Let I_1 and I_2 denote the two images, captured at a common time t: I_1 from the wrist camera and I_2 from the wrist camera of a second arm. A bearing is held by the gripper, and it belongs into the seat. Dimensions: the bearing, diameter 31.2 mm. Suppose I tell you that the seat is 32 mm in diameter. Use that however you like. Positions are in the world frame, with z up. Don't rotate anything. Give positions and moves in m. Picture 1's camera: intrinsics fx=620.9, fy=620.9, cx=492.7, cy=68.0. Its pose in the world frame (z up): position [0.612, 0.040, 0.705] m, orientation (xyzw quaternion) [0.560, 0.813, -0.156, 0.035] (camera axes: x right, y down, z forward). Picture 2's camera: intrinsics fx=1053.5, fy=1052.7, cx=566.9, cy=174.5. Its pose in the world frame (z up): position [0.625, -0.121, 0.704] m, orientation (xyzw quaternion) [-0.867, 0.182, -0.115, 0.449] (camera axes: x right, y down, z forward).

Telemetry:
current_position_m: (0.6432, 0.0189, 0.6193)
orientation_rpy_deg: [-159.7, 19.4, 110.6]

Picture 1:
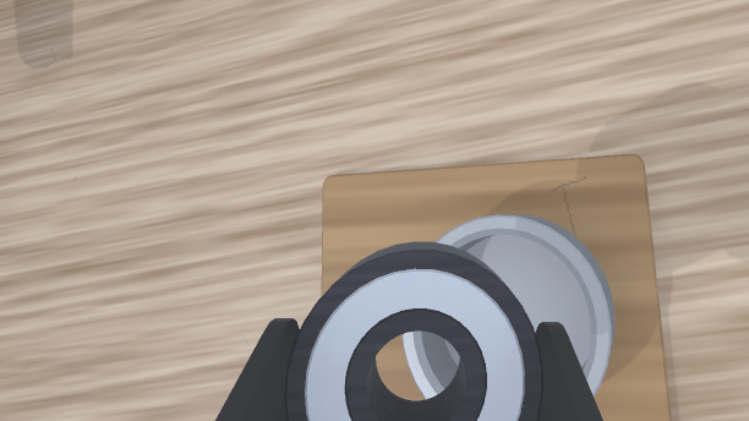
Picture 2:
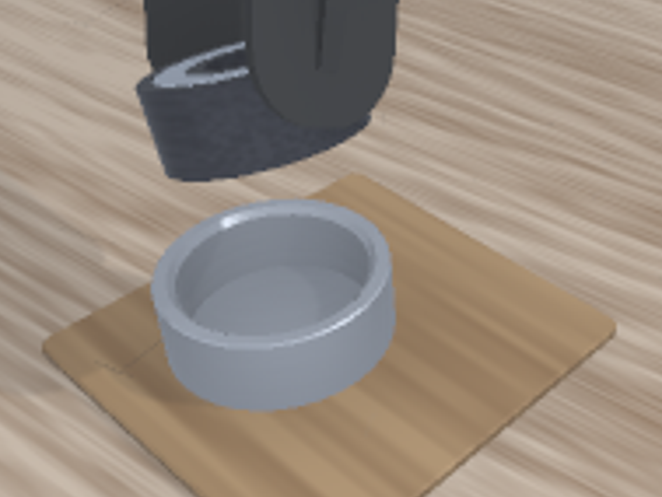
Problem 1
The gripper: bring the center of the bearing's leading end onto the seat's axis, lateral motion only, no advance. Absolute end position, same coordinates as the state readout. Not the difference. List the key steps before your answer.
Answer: Now at (0.6432, 0.0189, 0.6193)
Move by (-0.0017, 0.0056, 0.0000)
x: 0.6432 - 0.0017 = 0.6415
y: 0.0189 + 0.0056 = 0.0245
z: 0.6193 + 0.0000 = 0.6193
Final answer: (0.6415, 0.0245, 0.6193)
